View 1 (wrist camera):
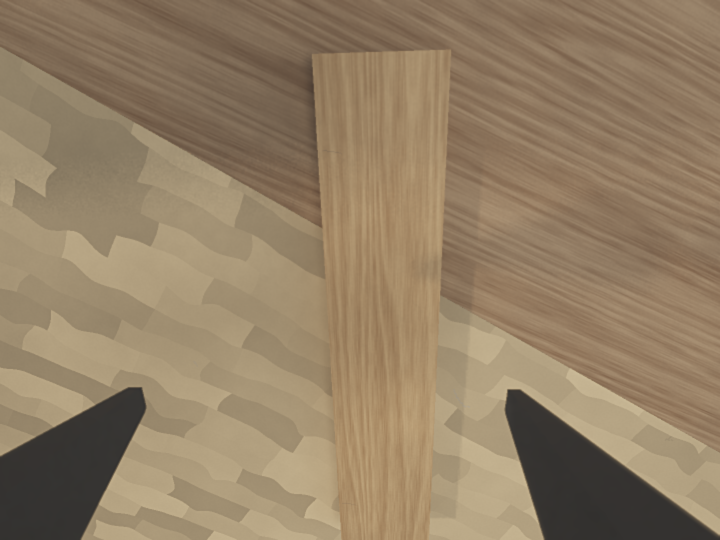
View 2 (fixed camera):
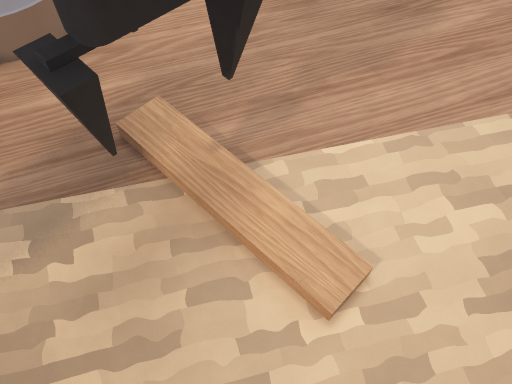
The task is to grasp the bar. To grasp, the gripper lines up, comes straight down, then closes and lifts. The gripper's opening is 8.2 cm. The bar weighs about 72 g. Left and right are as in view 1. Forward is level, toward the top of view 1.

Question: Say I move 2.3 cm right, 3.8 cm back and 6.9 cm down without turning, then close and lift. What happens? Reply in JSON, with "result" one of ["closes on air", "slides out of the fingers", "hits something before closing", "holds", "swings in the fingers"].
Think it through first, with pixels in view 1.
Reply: Open fingertips: (299, 364) and (502, 365)
Their height above the table: 0.8 cm
Way in: clear.
The fingers overlap it by 0.6 cm from their tips.
Width at the pads: 4.1 cm
Once gripped, the pads press on it head-on.
Weight: about 72 g
Center of mass: (383, 344), 0.9 cm horizontally from the middle of where it's gripped
The pads can hold that.
Answer: {"result": "holds"}
